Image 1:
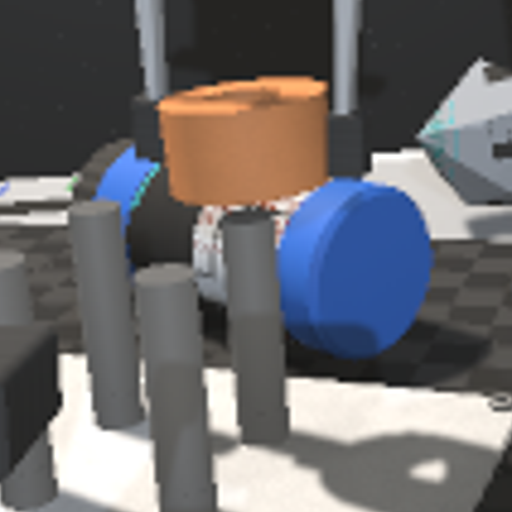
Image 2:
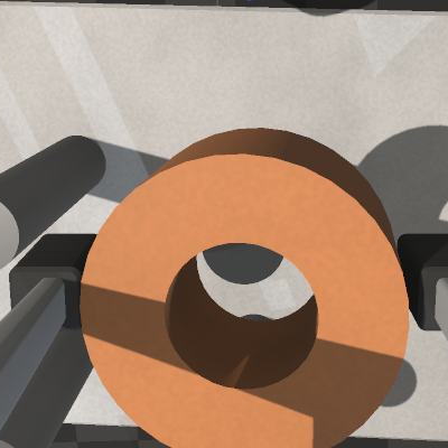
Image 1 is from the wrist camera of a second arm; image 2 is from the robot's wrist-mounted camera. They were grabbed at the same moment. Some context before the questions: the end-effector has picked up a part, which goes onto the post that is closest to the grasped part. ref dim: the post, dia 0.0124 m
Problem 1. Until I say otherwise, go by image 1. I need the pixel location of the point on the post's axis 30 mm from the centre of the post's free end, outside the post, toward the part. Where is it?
(235, 86)
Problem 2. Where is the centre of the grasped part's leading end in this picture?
(254, 183)
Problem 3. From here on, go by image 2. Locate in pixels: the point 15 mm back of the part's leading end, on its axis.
(246, 300)
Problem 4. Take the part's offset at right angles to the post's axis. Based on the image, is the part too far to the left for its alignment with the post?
No
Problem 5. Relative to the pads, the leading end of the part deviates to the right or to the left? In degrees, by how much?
6° right
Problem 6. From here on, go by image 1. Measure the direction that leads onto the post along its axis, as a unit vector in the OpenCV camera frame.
[0.04, 0.95, 0.32]
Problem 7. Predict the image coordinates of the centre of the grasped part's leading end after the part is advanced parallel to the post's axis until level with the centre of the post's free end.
(257, 216)
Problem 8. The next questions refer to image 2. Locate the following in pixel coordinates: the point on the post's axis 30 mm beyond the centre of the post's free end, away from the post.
(227, 324)
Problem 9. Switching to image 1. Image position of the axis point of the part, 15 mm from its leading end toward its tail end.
(245, 118)
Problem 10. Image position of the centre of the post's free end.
(246, 216)
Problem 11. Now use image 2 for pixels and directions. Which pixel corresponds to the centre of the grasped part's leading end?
(259, 261)
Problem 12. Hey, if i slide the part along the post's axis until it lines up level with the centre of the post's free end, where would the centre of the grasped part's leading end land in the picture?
(261, 244)
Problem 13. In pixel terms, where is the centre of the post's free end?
(243, 244)
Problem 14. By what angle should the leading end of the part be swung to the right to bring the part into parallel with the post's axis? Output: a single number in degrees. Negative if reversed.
-3
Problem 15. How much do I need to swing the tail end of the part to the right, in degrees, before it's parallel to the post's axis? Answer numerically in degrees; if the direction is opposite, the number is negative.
+3
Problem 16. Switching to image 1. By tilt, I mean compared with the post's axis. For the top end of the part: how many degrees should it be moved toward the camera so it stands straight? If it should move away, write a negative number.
+2°
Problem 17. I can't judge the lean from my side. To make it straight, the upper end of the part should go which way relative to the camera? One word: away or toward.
toward
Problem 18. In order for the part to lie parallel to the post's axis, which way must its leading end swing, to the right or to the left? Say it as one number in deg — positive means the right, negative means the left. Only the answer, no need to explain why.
-3
